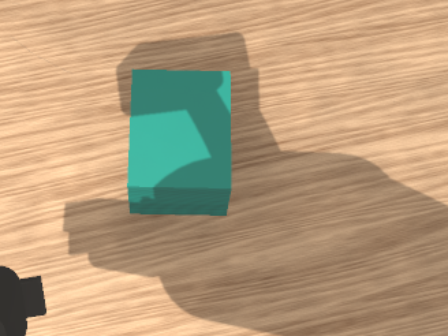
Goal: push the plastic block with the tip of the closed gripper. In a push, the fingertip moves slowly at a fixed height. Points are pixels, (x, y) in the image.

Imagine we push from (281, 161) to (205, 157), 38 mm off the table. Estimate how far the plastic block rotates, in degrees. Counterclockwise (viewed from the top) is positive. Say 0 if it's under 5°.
-16
